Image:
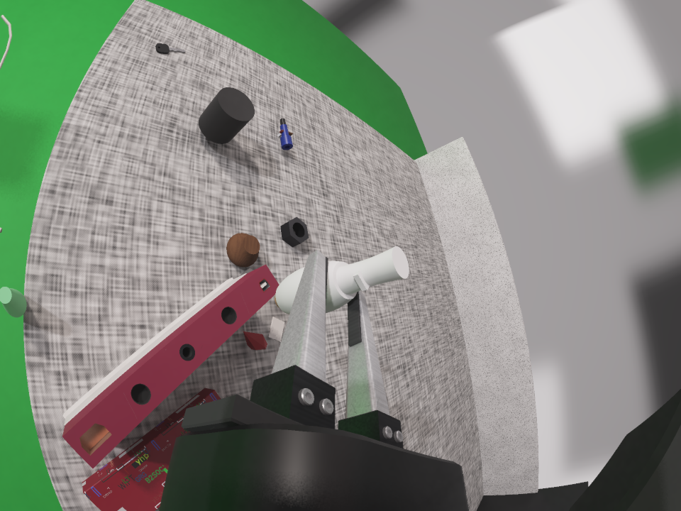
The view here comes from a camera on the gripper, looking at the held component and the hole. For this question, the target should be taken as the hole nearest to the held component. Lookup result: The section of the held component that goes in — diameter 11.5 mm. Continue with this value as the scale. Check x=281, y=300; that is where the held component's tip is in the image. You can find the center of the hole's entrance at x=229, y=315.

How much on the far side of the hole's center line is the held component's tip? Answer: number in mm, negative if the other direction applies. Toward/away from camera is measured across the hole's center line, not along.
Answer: +3.0
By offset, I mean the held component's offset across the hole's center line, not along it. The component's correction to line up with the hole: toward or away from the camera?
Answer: Toward
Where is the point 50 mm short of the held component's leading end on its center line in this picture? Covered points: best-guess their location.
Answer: x=348, y=279
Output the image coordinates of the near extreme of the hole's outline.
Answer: x=222, y=317
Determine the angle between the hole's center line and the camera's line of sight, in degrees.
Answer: 29.1°
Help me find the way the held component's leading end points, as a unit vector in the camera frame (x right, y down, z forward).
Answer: [-0.76, 0.31, 0.57]
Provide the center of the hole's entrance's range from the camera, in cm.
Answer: 21.9 cm
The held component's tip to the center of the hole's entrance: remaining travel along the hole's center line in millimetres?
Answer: 60.7 mm
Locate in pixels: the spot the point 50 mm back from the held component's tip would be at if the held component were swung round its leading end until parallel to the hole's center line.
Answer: x=347, y=279
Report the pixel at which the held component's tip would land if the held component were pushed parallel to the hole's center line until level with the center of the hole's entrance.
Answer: x=232, y=314
